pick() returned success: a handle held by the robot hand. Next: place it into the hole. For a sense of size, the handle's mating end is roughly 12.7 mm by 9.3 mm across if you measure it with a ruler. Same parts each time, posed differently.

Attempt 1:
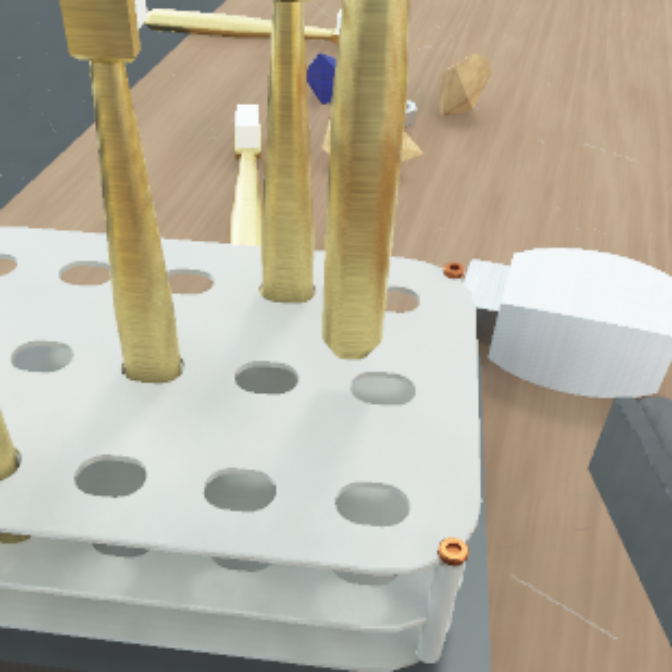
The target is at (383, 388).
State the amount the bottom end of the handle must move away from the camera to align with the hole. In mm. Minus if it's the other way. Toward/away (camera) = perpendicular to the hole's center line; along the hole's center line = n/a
0
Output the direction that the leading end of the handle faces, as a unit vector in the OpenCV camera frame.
[-0.01, 0.72, 0.70]
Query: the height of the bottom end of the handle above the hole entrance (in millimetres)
9 mm

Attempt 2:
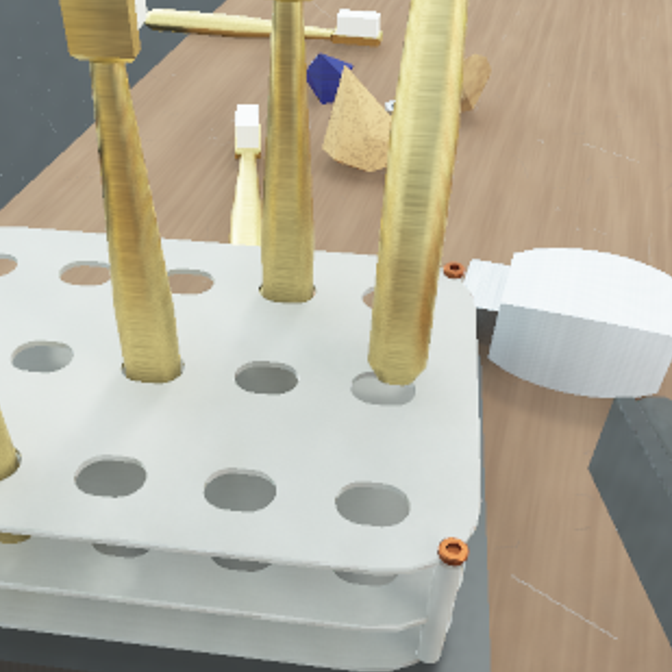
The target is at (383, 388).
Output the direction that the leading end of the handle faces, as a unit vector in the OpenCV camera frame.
[-0.04, 0.86, 0.51]
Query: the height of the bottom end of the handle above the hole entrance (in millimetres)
3 mm

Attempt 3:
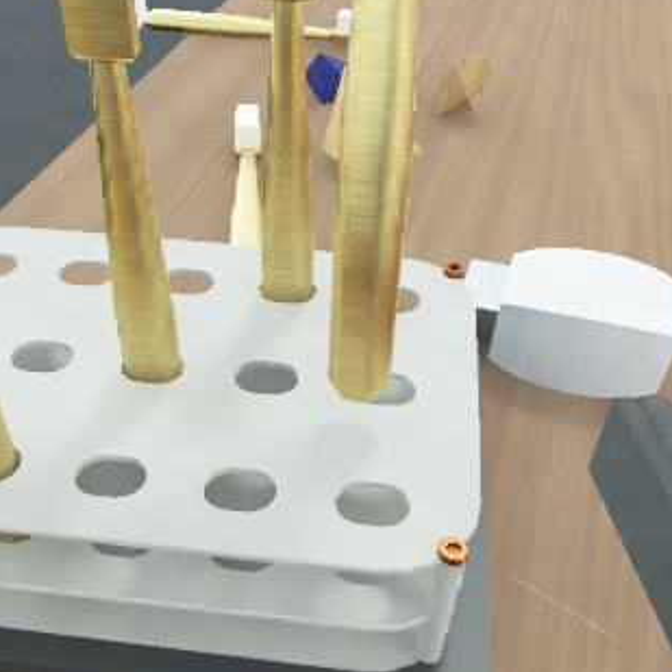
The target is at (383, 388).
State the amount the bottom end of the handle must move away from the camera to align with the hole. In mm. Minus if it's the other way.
11
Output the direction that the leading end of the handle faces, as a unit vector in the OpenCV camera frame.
[-0.02, 0.82, 0.57]
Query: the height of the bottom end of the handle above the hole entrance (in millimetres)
7 mm

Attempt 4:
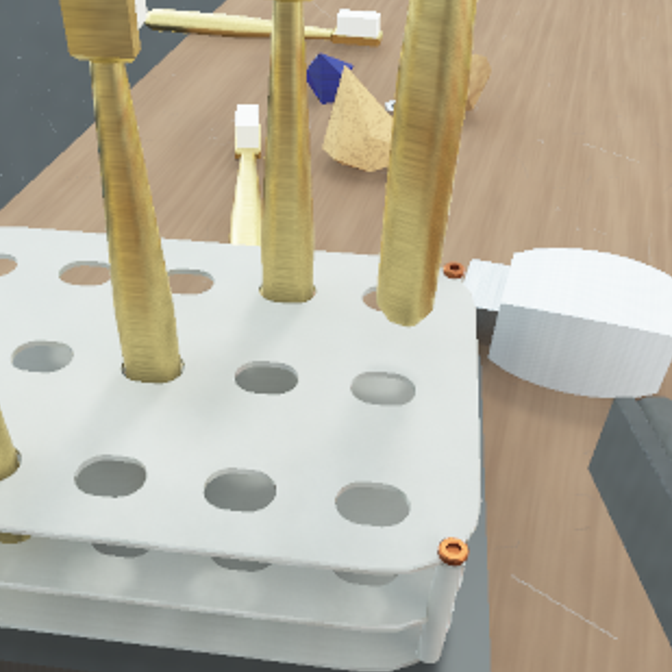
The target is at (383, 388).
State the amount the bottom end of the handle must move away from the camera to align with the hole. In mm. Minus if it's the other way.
-11
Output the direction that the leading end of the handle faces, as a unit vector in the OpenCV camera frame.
[-0.01, 0.69, 0.73]
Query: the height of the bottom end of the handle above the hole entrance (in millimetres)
11 mm

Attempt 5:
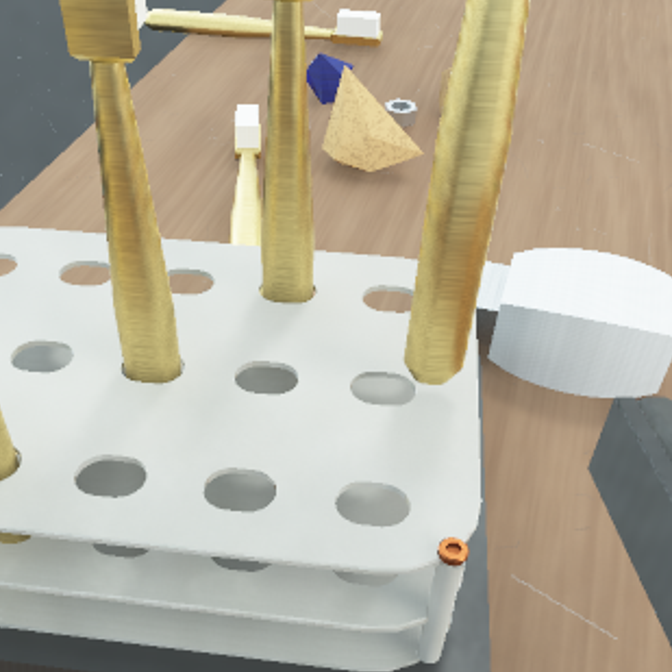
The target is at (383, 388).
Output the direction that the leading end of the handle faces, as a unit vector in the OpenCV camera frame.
[-0.04, 0.76, 0.65]
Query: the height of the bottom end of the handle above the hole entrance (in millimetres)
5 mm

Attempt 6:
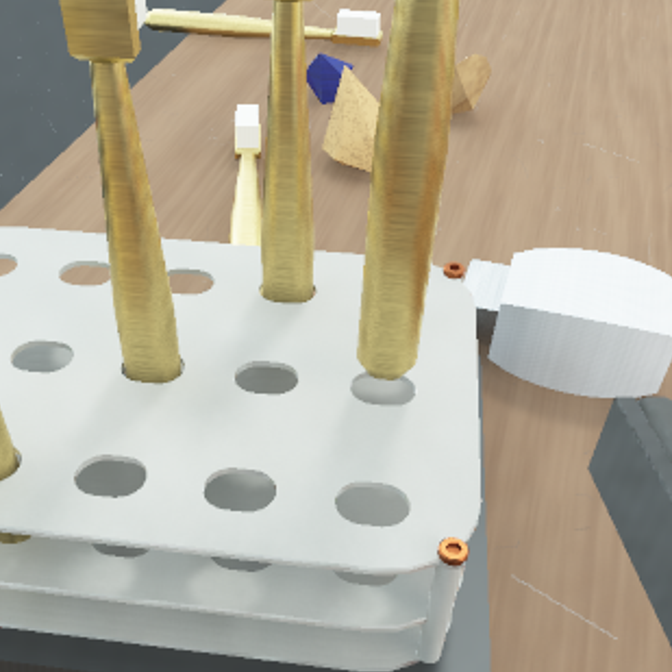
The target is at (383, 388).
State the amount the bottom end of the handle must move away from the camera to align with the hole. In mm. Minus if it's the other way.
0
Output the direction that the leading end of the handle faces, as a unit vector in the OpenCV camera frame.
[-0.01, 0.69, 0.73]
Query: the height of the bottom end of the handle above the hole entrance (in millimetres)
5 mm

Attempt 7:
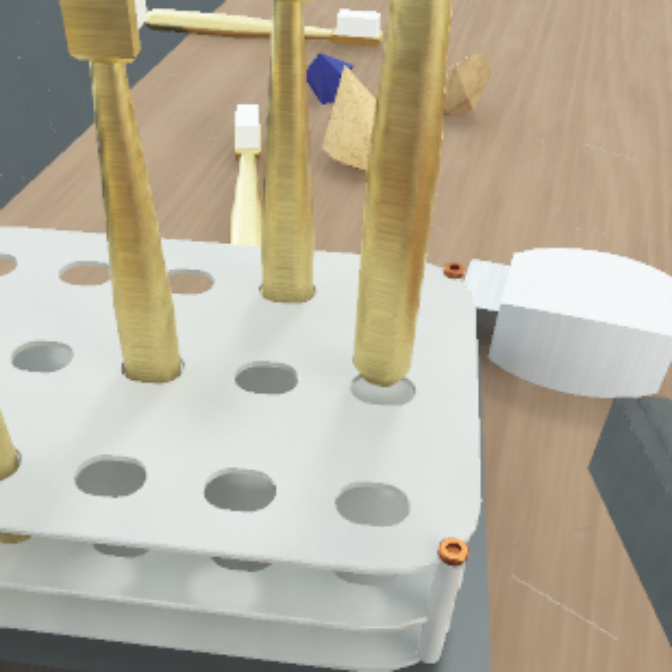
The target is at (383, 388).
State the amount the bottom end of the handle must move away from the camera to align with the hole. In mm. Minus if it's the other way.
-2
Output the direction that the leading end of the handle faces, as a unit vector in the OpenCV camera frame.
[-0.01, 0.69, 0.73]
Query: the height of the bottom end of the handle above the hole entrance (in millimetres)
2 mm
